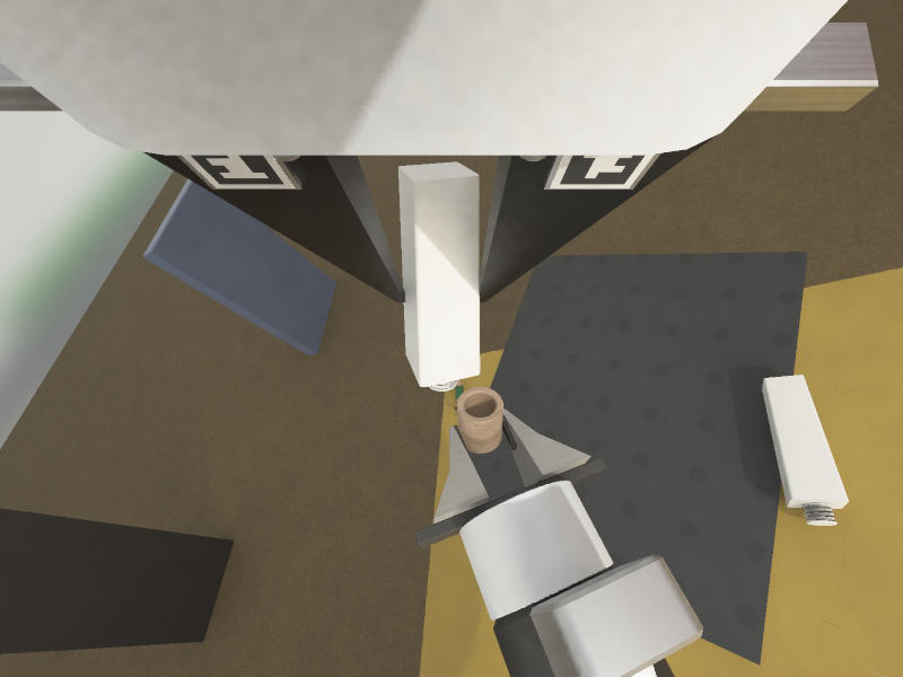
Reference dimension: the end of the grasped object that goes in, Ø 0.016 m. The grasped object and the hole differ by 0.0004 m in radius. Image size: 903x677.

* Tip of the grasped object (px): (442, 381)
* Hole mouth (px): (479, 403)
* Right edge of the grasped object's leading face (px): (456, 381)
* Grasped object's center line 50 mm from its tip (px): (440, 291)
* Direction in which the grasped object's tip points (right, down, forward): [0.00, 0.82, 0.57]
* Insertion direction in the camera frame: [0.05, 0.74, 0.67]
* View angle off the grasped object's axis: 50°
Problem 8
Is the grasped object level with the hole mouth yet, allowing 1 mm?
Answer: No
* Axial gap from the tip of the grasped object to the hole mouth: 17.7 mm
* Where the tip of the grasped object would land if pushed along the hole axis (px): (444, 404)
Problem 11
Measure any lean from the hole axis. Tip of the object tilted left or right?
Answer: Left
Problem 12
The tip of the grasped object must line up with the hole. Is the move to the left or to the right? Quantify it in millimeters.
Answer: Right, 18.5 mm
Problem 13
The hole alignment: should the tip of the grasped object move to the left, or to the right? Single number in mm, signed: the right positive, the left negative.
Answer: 18.5
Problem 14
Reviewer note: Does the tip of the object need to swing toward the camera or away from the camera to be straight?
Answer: The tip needs to swing 7° away from the camera.
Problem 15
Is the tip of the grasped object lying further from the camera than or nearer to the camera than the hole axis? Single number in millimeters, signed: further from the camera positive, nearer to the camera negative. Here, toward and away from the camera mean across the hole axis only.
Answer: 0.6
